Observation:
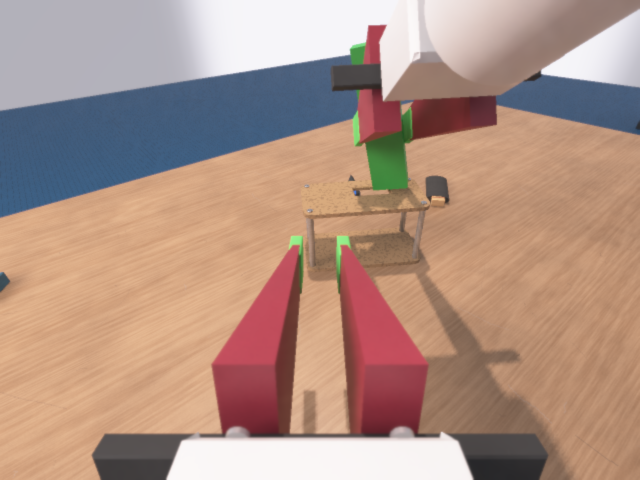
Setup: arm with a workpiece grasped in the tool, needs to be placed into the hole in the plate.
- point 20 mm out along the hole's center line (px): [373, 167]

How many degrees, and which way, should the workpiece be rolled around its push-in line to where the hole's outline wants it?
20° counterclockwise.

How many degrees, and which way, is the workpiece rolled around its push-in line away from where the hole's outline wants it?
20° clockwise.
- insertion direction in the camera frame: [0.03, 0.81, 0.59]
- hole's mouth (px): [371, 190]
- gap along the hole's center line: 3 mm

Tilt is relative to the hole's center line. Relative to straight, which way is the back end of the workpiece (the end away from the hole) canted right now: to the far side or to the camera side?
Camera side

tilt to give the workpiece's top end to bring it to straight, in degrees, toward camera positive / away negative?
-3°

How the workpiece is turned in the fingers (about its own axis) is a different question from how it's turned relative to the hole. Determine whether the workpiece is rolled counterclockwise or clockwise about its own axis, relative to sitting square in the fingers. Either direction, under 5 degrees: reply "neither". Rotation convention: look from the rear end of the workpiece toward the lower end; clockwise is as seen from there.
clockwise
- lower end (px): [390, 185]
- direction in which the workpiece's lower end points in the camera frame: [0.23, 0.78, 0.58]

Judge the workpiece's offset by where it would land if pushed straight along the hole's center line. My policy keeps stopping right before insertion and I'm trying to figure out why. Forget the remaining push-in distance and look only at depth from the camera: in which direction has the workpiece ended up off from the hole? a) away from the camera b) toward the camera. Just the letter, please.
a

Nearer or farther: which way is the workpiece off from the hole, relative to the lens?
Farther

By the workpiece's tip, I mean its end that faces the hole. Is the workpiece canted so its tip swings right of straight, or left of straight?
Right

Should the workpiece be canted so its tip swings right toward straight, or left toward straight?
Left
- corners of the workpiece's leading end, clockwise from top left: [374, 182], [408, 180], [407, 188], [372, 190]
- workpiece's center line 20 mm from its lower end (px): [387, 163]
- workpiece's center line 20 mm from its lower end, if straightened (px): [393, 162]

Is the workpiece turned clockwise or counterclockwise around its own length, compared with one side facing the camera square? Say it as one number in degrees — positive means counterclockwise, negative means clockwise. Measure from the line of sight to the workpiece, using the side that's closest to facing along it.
-9
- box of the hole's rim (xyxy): [352, 185, 391, 195]
